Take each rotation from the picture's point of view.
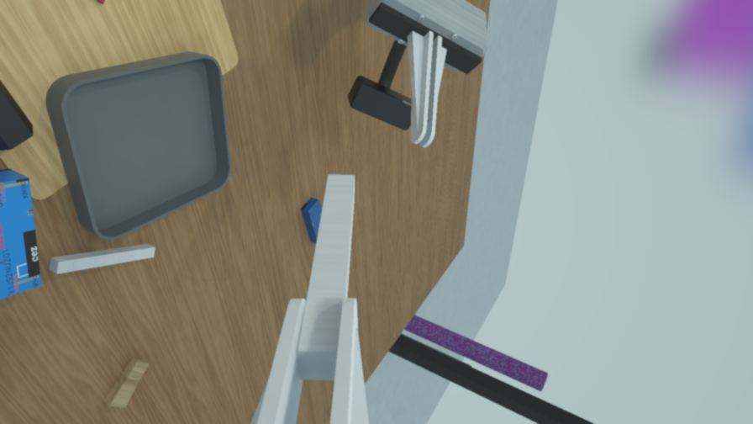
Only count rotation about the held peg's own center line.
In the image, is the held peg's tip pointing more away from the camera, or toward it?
Away
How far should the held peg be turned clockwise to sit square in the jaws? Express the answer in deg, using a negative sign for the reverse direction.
-3
